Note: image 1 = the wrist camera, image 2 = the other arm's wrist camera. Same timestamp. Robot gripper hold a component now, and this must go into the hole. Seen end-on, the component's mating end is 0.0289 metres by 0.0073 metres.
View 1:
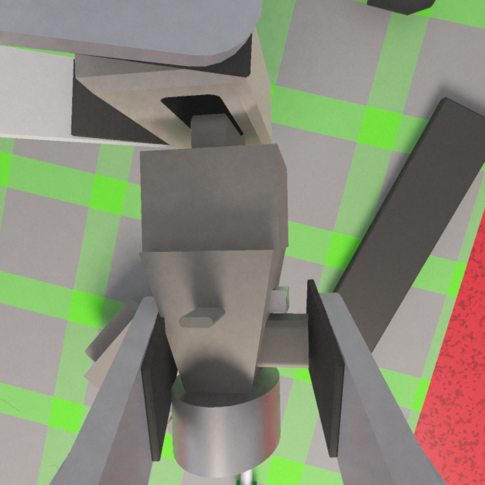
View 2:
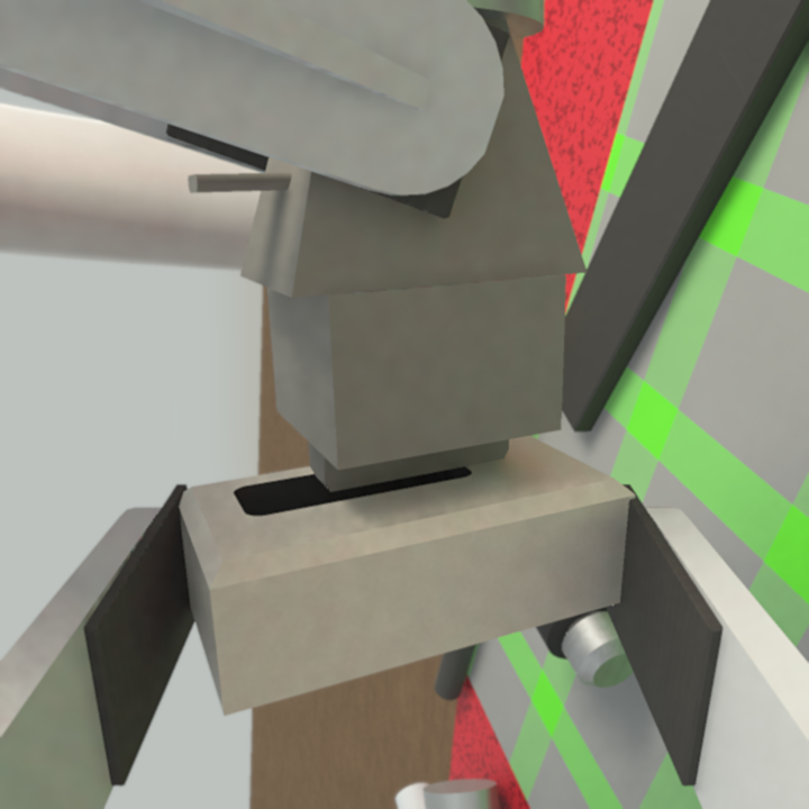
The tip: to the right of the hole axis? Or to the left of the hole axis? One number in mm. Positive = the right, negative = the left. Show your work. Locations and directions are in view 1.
Tip at [222, 130], hole at [207, 119]
Gap along the axis ≈ 0.2 mm
Pushed straight in, it lands at [222, 129]
Its miss has a component of 13.9 px to the right
Scale that way ≈ 4.43 px/mm
Offset = 13.9 / 4.43 = 3.1 mm
Final answer: +3.1

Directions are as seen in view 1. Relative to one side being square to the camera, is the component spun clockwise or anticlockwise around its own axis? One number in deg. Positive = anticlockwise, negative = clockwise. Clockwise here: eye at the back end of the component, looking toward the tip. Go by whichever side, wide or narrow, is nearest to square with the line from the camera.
+11

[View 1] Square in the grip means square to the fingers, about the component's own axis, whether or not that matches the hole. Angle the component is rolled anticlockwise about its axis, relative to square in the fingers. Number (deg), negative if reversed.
+9

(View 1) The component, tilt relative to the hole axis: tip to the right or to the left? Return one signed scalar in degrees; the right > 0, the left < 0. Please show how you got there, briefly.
Tip at [222, 130]
50 mm back along its center line: [226, 341]
If it were straight, that would be at [226, 341]
The difference has a component of 0.1 px to the right
At about 4.21 px/mm, that's 0.1 / 4.21 = 0.0 mm
Its back end leans asin(0.0 / 50) = 0° that way
Final answer: 0

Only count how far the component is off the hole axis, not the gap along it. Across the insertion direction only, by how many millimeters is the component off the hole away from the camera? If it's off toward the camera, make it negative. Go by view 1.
+8.8 mm
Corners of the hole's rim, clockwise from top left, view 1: [156, 97], [218, 93], [244, 135], [200, 138]
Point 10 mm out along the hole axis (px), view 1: [208, 166]
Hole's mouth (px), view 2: [355, 481]
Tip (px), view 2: [411, 466]
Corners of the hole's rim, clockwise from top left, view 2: [230, 488], [442, 451], [477, 475], [247, 519]
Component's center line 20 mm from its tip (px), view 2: [408, 332]
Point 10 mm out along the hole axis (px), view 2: [352, 413]
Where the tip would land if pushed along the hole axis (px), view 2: [412, 467]

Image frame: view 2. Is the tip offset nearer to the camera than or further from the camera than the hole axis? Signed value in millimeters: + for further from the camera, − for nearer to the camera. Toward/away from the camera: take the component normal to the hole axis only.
+4.5

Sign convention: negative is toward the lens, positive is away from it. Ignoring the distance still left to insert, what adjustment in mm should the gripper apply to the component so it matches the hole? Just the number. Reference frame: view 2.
-4.5
